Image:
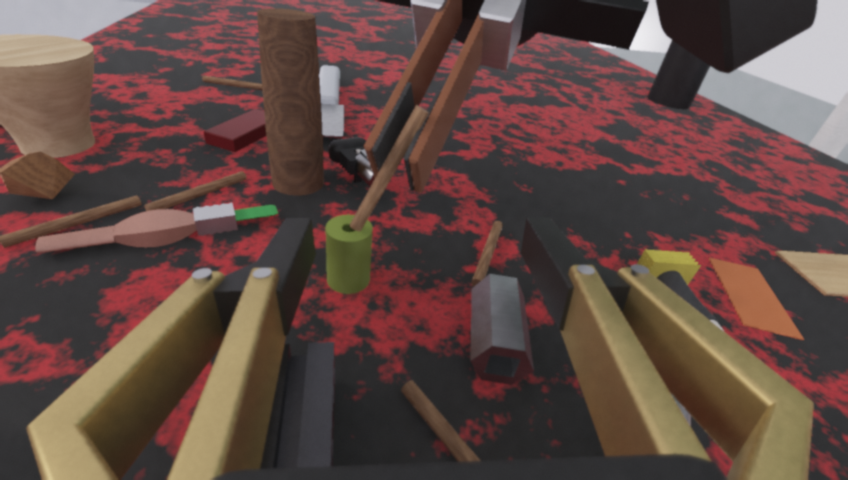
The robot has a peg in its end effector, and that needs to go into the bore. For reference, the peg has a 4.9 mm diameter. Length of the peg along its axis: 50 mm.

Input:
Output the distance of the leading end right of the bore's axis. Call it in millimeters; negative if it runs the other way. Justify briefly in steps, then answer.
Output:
Leading end at (355, 227), bore at (349, 227)
Gap along the axis ≈ 1.4 mm
Pushed straight in, it lands at (355, 230)
Its miss has a component of 6.2 px right
Scale that way ≈ 2.68 px/mm
Offset = 6.2 / 2.68 = 2.3 mm
So: 2.3
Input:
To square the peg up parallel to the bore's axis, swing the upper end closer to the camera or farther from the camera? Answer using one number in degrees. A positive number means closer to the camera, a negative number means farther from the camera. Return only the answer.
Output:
7
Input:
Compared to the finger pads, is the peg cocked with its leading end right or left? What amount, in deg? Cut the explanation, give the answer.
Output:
left, 19°
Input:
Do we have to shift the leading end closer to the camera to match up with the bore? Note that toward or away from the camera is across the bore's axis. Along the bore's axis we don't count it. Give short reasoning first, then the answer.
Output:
Leading end at (355, 227), bore at (349, 227)
Gap along the axis ≈ 1.4 mm
Pushed straight in, it lands at (355, 230)
Its miss has a component of 2.6 px closer to the camera
Scale that way ≈ 1.54 px/mm
Offset = 2.6 / 1.54 = 1.7 mm
So: no
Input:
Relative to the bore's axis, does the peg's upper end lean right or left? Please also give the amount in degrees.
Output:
right, 25°
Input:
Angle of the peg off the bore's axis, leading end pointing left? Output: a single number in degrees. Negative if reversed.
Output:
25
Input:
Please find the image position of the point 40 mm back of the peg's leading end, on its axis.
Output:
(408, 134)
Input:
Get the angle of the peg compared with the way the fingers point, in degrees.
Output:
44°
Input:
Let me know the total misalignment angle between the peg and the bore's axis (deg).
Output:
26°
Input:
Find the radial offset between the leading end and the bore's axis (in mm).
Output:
2.9 mm
